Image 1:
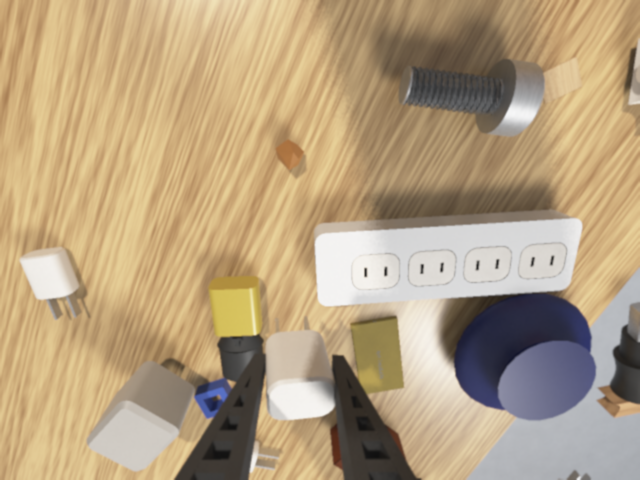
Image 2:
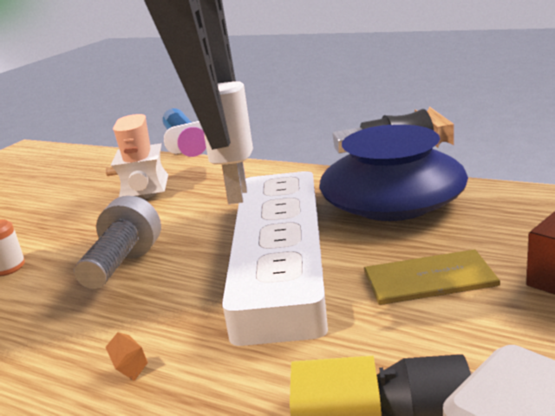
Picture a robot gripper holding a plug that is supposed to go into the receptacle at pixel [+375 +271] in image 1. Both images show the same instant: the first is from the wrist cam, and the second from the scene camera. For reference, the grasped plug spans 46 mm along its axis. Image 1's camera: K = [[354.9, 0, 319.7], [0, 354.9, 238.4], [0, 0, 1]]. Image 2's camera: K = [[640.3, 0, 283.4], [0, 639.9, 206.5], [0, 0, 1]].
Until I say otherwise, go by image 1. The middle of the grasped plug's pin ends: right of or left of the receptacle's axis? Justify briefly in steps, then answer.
Tip at [291, 322], receptacle at [375, 271]
Gap along the axis ≈ 64.3 mm
Pushed straight in, it lands at [293, 264]
Its miss has a component of 78.4 px left
Scale that way ≈ 1.61 px/mm
Offset = 78.4 / 1.61 = 48.7 mm
Answer: left

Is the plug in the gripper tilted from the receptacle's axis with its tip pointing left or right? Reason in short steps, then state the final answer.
Tip at [291, 322]
30 mm back along its center line: [297, 367]
If it were straight, that would be at [289, 368]
The difference has a component of 8.0 px right
At about 2.72 px/mm, that's 8.0 / 2.72 = 2.9 mm
Its back end leans asin(2.9 / 30) = 6° that way, so its tip points left
Answer: left

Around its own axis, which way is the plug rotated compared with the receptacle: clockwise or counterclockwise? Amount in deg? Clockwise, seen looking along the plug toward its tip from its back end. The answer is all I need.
clockwise, 4°

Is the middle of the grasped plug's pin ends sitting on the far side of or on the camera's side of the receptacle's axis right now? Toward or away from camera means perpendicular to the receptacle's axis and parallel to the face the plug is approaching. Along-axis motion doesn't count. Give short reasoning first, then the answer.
Image 1: tip at [291, 322], receptacle at [375, 271]
Image 2: tip at [238, 198], receptacle at [279, 266]
Let g be the gap along the axis, d the offset away from image 1's camera, and s the offset to the right in image 1
s ≈ -48.8 mm
In image 1 it looks 5.0 mm out along the axis: 0.46 g + 0.86 d + 0.2 s = 5.0
In image 2 it looks 30.3 mm out along the axis: 0.86 g + 0.04 d + 0.5 s = 30.3
Solving: g = 64.4 mm, d = -17.3 mm
Answer: camera's side
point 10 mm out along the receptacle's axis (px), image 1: [379, 279]
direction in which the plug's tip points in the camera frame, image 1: [-0.15, -0.32, 0.93]
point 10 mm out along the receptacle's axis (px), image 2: [277, 250]
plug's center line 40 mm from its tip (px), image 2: [223, 103]
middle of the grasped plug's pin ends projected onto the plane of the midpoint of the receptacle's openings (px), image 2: [258, 325]

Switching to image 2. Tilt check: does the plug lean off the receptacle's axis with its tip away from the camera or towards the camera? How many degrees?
towards, 6°

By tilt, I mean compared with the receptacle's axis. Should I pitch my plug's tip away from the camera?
Yes.

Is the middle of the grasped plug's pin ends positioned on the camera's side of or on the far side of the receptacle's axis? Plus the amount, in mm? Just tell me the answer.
camera's side, 49.8 mm

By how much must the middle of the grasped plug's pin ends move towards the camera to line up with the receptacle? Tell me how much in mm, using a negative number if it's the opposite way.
-49.8
